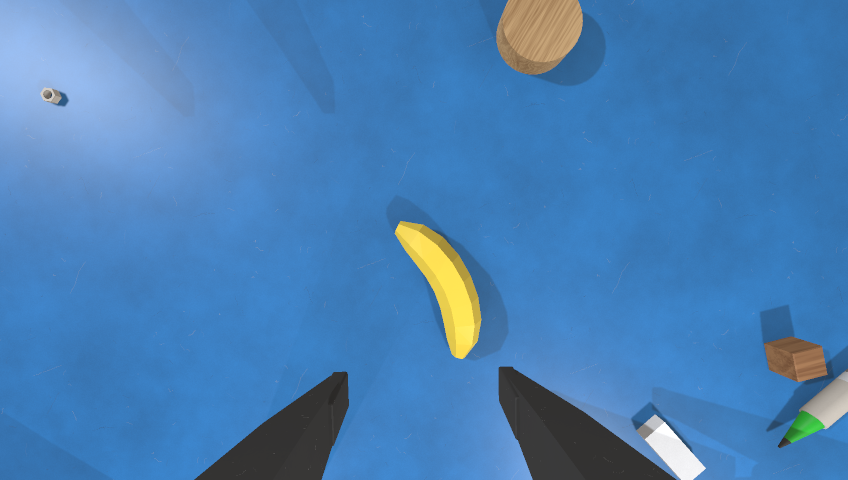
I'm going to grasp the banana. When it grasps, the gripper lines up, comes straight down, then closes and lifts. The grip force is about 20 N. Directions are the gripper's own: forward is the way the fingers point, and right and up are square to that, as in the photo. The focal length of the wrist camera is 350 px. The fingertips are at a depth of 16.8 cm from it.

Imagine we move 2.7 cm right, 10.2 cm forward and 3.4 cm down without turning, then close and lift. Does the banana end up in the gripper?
No.
